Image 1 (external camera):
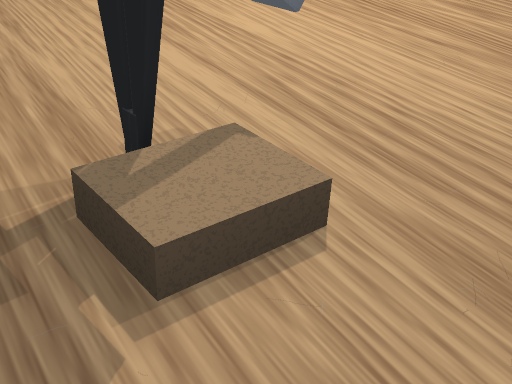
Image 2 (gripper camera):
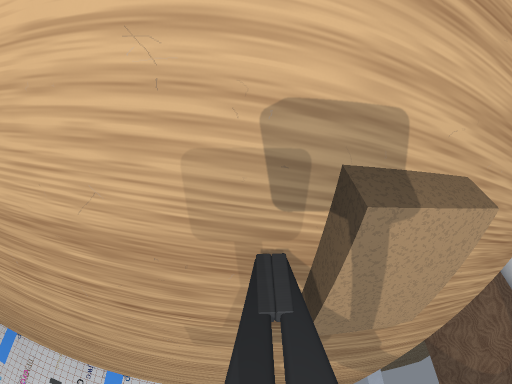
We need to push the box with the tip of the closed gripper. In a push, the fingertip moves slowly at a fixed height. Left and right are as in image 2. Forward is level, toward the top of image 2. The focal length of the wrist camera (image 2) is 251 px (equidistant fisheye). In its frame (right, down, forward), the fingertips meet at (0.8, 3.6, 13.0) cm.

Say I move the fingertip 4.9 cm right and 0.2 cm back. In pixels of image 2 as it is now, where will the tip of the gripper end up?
(355, 256)

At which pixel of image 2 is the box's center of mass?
(391, 265)

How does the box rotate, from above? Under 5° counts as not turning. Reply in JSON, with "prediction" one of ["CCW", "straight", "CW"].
{"prediction": "straight"}

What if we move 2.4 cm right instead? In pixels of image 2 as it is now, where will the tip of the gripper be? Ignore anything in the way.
(315, 257)

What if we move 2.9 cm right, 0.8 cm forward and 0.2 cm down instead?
(325, 244)
